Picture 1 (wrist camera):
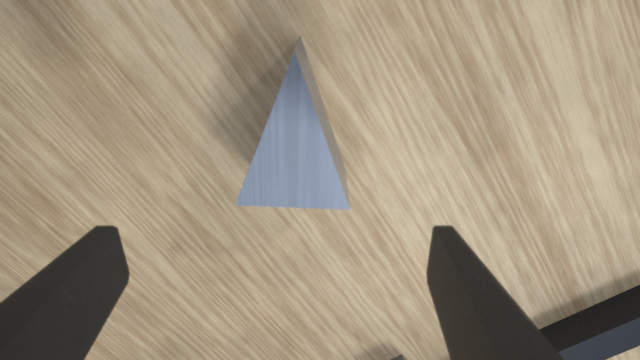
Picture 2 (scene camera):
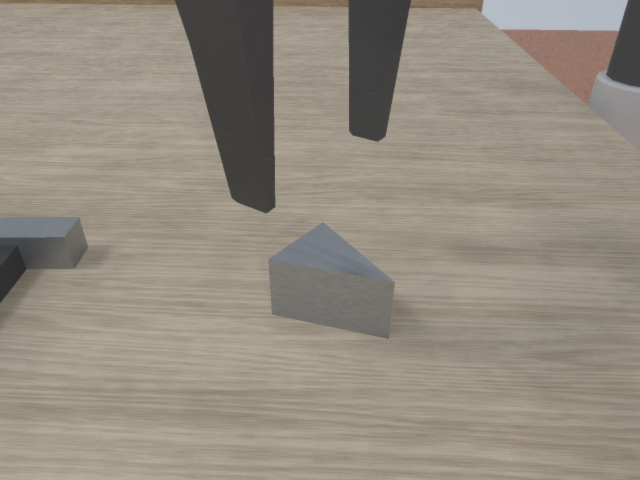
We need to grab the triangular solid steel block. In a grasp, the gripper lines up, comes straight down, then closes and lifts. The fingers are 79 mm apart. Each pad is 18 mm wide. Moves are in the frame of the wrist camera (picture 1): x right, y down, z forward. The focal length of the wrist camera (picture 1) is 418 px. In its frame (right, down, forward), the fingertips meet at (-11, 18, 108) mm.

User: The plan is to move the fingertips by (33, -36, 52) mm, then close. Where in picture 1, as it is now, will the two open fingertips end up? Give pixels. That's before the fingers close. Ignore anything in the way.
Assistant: (274, 135) and (480, 134)

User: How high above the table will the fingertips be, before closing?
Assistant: 11 mm

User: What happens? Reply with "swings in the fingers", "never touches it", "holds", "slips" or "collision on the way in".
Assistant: collision on the way in

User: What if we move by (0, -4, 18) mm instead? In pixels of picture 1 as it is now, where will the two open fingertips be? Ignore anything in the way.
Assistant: (151, 226) and (414, 226)
